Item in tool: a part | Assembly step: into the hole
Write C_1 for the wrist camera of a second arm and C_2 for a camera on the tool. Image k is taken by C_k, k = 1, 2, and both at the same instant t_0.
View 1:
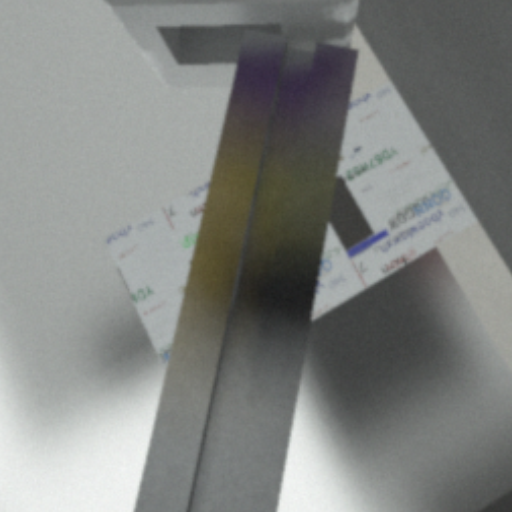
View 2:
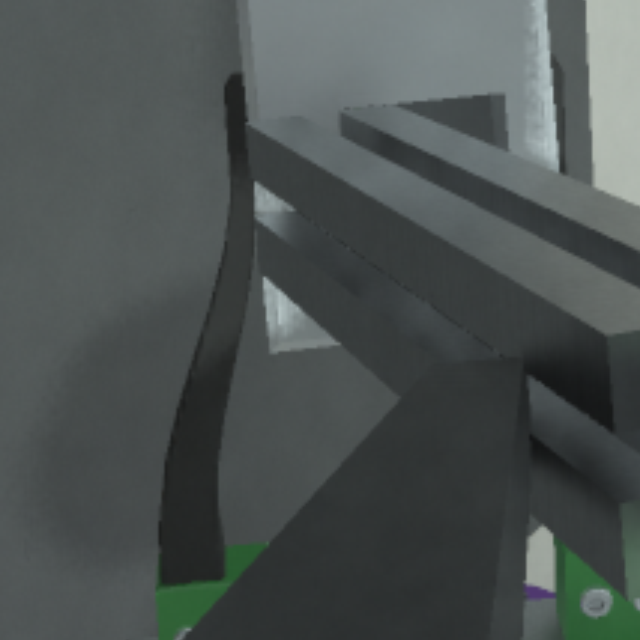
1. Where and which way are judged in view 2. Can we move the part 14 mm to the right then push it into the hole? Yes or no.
No. Tilt the part's tail end 12.0° to the left, pivoting on its tip. Then make that move, and push it straight in.
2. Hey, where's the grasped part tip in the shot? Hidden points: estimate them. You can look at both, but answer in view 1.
(302, 57)
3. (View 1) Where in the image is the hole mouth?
(225, 46)
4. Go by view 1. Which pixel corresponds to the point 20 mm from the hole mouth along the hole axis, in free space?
(223, 152)
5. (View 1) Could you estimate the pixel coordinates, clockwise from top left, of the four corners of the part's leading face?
(245, 29), (359, 49), (351, 82), (253, 64)
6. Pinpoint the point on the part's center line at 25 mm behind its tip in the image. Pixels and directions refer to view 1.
(274, 191)
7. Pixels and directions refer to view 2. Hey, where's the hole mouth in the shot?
(431, 179)
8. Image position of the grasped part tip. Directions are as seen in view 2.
(325, 187)
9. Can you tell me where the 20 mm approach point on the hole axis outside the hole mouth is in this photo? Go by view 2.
(444, 206)
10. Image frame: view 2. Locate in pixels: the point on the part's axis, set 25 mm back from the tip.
(374, 217)
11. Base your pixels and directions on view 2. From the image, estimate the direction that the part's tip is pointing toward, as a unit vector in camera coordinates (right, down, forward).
[-0.34, -0.05, 0.94]
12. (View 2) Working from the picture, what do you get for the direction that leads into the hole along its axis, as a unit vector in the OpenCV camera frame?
[-0.13, -0.08, 0.99]
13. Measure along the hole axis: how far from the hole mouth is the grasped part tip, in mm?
2 mm
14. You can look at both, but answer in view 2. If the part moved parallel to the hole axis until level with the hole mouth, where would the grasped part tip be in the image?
(325, 184)
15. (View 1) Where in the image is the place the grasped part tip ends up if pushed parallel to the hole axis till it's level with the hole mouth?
(301, 45)
